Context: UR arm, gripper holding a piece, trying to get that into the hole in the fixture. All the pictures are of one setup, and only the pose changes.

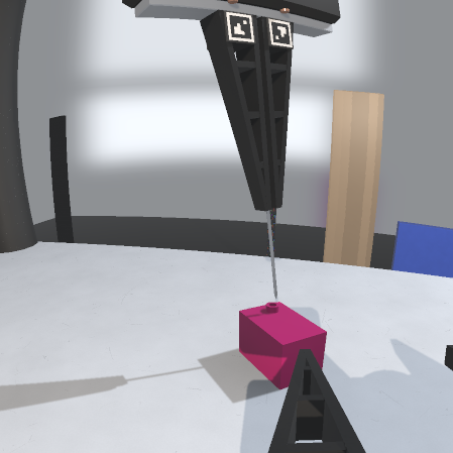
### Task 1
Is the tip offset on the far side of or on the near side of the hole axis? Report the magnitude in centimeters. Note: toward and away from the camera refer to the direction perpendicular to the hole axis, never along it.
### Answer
Near side, 0.21 cm
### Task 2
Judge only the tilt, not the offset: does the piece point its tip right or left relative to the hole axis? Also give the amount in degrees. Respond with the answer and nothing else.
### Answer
Right, 7°
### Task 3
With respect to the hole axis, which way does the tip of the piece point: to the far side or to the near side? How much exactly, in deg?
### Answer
Far side, 2°
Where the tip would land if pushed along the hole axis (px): [275, 306]
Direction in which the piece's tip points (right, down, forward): [0.10, 0.90, 0.42]
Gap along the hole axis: 0.45 cm

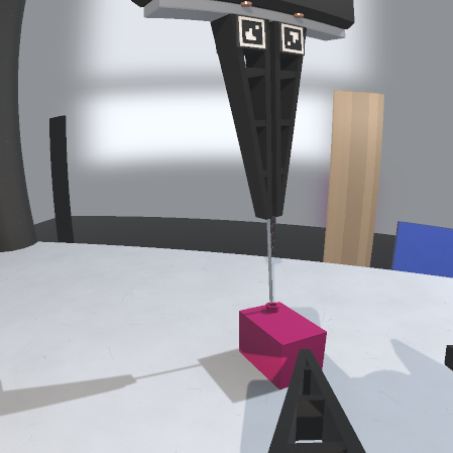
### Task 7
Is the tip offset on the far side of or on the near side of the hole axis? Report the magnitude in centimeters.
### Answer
Far side, 0.08 cm
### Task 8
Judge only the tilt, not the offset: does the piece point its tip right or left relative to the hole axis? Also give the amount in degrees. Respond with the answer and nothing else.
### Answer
Right, 4°
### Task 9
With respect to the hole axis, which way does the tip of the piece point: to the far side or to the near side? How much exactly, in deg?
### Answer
Far side, 5°
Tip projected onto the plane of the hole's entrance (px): [271, 304]
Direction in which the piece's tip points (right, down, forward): [0.04, 0.88, 0.47]
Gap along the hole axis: 0.02 cm

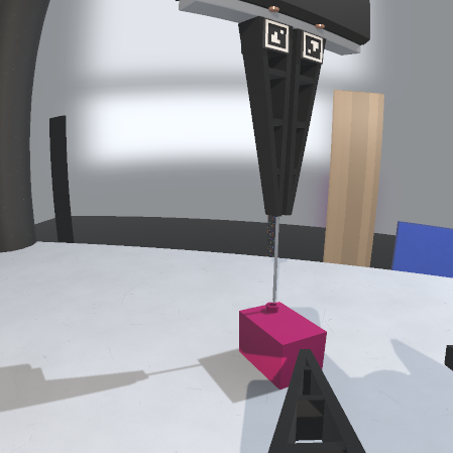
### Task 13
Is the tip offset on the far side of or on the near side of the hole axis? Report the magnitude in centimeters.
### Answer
Far side, 0.10 cm
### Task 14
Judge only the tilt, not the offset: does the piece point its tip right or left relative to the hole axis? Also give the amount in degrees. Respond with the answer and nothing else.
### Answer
0°
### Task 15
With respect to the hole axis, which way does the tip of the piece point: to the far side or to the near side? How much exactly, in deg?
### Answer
0°
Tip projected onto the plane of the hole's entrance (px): [273, 304]
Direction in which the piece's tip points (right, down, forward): [-0.03, 0.92, 0.40]
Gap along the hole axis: 0.02 cm

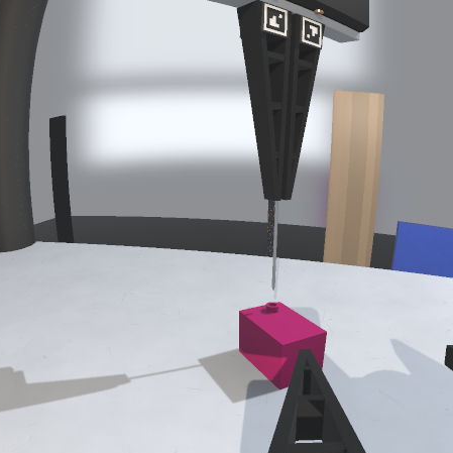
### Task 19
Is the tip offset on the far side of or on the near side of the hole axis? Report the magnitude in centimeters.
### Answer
0.00 cm
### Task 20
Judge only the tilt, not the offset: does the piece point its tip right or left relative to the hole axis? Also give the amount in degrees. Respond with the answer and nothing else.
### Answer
0°
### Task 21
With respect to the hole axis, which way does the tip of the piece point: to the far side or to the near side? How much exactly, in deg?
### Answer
0°
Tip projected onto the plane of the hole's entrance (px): [272, 304]
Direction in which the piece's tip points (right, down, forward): [-0.03, 0.92, 0.40]
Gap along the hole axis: 0.89 cm

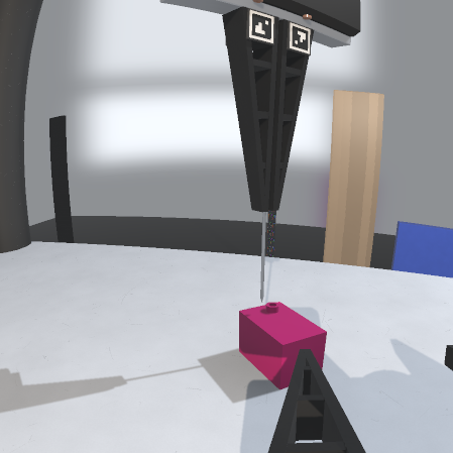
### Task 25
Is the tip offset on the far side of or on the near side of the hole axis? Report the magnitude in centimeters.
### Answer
Near side, 0.44 cm
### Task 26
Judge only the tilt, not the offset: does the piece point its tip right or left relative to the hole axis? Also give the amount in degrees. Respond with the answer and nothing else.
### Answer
0°
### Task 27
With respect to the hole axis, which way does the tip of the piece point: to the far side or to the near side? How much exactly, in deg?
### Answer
0°
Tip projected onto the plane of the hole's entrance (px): [261, 307]
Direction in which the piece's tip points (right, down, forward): [-0.02, 0.92, 0.40]
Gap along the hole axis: 0.33 cm

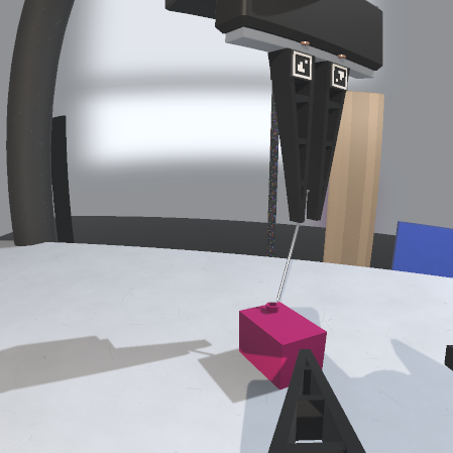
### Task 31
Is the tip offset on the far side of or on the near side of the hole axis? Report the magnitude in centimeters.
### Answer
Far side, 0.24 cm
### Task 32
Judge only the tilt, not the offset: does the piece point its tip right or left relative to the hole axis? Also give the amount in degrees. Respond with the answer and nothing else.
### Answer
Left, 13°
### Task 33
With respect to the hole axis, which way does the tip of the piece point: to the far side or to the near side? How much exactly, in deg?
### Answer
Near side, 31°
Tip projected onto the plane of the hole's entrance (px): [277, 303]
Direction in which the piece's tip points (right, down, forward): [-0.27, 0.96, -0.11]
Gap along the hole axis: 0.02 cm
